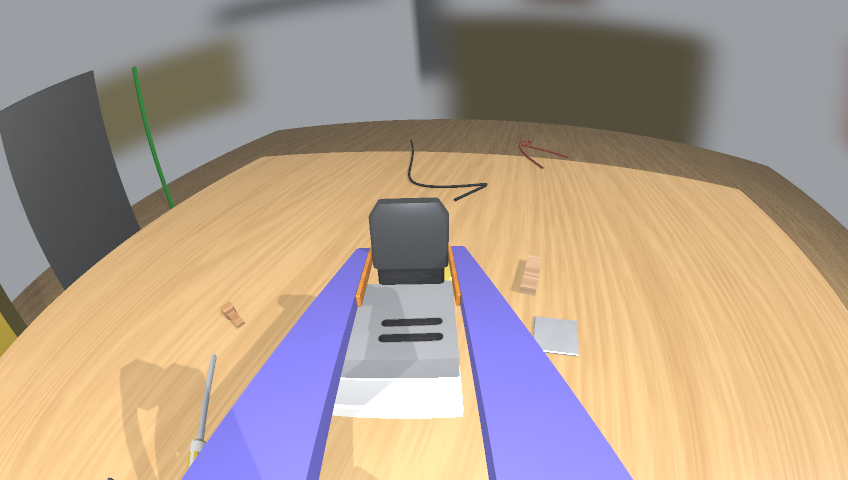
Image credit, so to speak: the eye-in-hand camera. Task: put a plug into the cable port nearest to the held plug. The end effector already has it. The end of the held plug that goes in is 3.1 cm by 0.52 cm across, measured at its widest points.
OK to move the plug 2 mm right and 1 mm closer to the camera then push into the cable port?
No. That move goes the wrong way. Tilt the plug's tail end 3° left, pivoting on its leading end. Move the plug 2 mm left and 1 mm closer to the camera. Then push it straight in.
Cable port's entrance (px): (411,322)
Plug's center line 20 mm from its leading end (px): (409,243)
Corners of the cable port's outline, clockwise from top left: (382,319), (441,317), (442,324), (381,326)
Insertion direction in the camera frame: [0.07, 0.90, 0.43]
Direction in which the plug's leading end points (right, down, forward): [0.02, 0.90, 0.43]
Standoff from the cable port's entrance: 24 mm
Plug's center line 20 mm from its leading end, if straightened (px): (407,243)
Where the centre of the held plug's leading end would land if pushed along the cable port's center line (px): (415,320)
